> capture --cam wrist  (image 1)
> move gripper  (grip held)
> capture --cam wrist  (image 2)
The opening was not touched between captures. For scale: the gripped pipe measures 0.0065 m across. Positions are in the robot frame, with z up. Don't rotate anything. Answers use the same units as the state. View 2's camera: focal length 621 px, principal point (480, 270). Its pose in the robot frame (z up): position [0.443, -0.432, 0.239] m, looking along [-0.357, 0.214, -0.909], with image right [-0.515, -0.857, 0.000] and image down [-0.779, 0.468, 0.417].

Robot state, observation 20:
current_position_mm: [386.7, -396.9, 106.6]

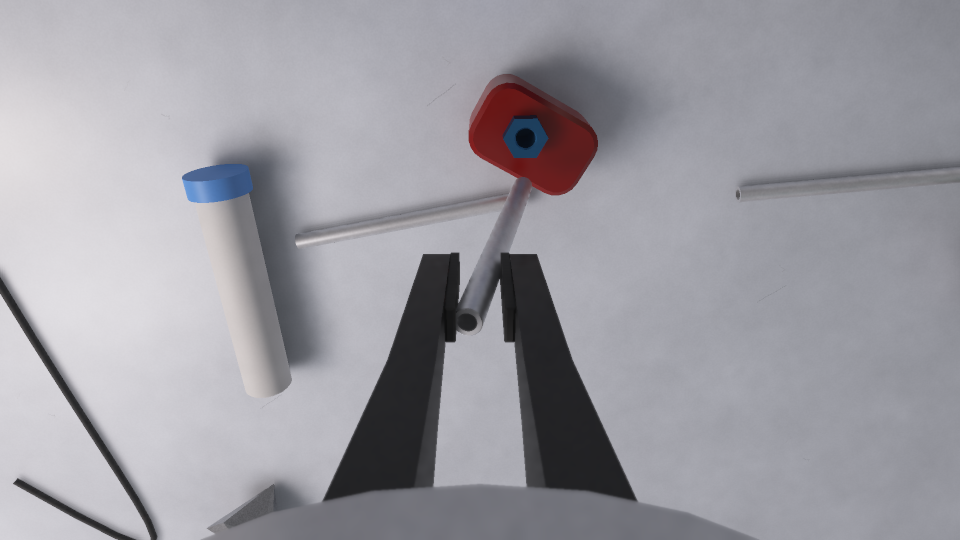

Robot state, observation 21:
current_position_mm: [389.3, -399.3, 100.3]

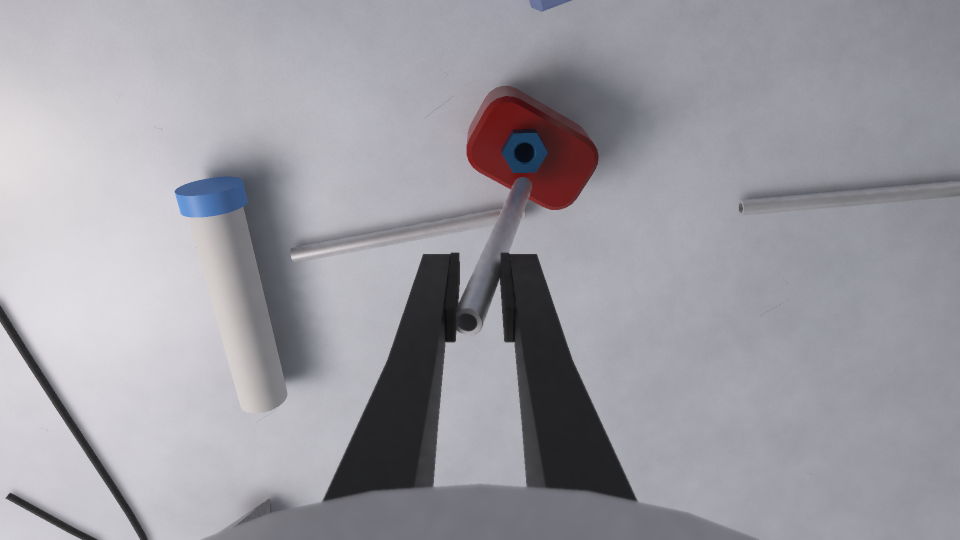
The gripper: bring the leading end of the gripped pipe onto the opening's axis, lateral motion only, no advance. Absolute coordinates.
[398.8, -405.4, 100.3]
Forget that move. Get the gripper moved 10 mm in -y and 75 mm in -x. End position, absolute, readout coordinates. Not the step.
[314.3, -409.3, 100.3]
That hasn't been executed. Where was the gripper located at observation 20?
[386.7, -396.9, 106.6]
